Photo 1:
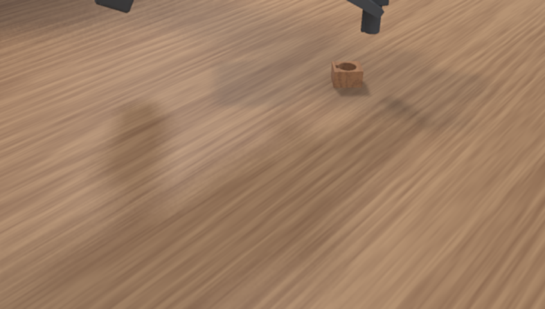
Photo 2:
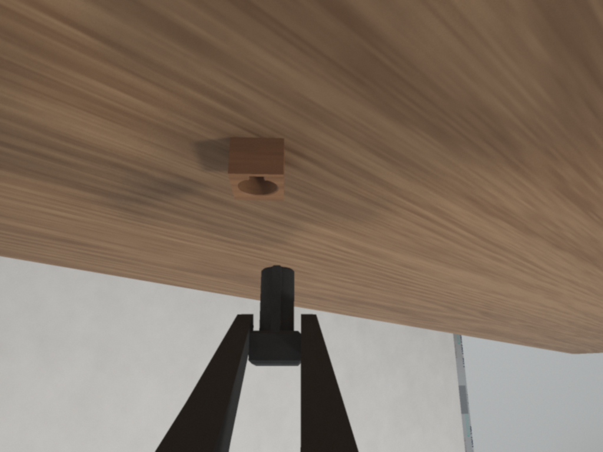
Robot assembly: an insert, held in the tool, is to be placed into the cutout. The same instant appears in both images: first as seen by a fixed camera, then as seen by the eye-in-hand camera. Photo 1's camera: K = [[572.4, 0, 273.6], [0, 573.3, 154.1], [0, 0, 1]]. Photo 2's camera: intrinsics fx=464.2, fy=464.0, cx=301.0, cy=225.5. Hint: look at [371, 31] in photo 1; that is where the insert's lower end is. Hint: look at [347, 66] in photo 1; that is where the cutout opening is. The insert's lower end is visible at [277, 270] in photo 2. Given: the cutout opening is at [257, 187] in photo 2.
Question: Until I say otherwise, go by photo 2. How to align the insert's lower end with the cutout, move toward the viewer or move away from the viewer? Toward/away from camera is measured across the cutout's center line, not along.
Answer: Toward
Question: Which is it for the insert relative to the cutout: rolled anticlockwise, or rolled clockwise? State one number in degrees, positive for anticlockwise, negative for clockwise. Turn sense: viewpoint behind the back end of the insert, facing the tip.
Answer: 1.8
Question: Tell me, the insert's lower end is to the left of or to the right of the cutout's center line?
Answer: Right
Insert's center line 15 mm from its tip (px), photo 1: [373, 12]
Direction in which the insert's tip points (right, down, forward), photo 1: [0.00, 0.82, 0.57]
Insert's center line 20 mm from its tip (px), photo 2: [276, 326]
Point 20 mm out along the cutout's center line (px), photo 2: [255, 243]
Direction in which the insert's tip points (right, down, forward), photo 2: [0.00, -0.94, 0.33]
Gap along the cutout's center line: 24.6 mm
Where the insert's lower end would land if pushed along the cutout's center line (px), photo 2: [279, 206]
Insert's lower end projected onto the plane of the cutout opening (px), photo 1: [368, 61]
